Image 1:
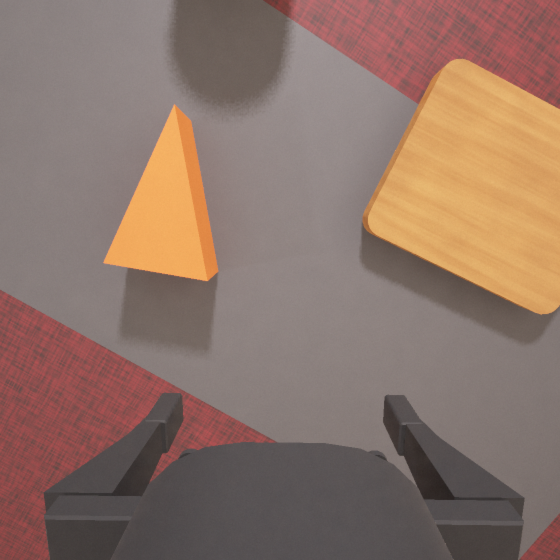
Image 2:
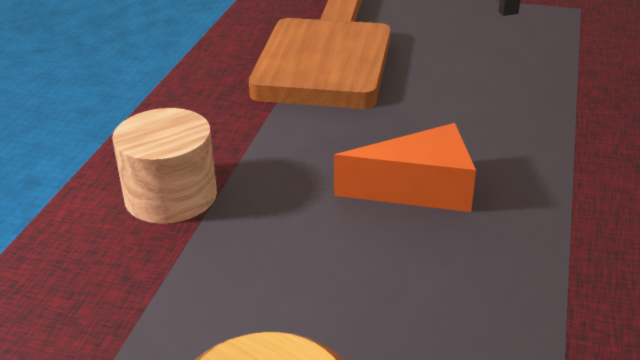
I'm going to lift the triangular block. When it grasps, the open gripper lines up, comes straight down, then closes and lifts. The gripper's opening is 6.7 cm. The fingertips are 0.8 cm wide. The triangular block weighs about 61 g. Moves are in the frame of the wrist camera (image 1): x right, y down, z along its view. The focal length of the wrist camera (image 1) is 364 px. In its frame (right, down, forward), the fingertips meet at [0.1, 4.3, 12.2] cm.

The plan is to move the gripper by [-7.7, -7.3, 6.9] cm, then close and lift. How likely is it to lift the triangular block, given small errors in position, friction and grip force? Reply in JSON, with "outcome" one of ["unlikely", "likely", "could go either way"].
{"outcome": "could go either way"}

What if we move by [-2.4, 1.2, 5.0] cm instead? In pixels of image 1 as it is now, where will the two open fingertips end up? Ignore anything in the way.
[160, 395] and [301, 396]

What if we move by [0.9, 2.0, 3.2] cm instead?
[225, 428] and [383, 430]
